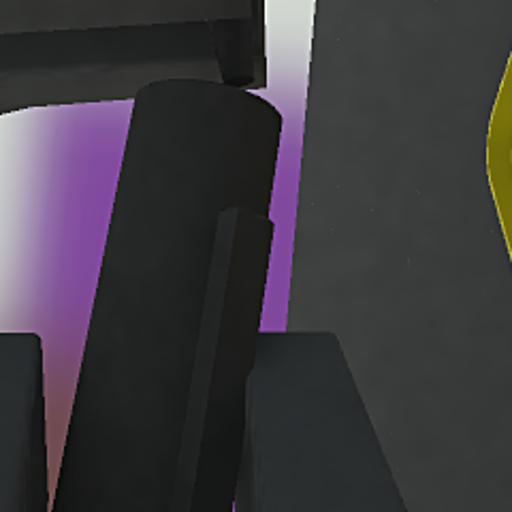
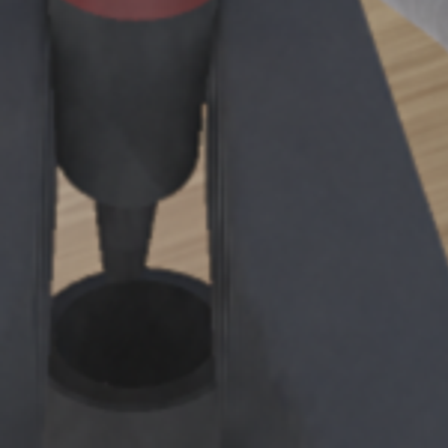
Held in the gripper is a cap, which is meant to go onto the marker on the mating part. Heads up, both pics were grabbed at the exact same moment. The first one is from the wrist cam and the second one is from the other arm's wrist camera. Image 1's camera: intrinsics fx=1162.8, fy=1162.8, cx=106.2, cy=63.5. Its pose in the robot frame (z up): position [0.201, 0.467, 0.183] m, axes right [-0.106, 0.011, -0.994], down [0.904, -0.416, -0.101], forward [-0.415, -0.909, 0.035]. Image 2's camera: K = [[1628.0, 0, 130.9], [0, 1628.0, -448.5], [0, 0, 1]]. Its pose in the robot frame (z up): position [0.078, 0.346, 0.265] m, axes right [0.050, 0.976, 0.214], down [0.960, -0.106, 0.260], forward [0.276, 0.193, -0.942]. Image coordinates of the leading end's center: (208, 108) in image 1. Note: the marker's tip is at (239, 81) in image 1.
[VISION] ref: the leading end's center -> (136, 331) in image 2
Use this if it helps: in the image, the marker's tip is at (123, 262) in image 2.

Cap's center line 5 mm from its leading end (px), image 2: (138, 398)

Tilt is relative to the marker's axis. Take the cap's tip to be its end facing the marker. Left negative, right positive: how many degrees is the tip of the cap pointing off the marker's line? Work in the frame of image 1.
18°

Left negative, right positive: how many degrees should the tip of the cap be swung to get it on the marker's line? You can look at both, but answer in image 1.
-18°
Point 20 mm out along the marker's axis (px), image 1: (273, 281)
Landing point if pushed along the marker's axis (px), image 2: (137, 306)
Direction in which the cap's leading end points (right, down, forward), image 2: [-0.03, -0.98, -0.18]
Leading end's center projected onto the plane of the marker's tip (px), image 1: (204, 84)
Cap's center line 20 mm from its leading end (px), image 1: (173, 309)
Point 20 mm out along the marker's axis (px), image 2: (117, 447)

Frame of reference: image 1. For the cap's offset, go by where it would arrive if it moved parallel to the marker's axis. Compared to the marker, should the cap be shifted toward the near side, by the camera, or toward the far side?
Toward the far side, 0.7 mm.
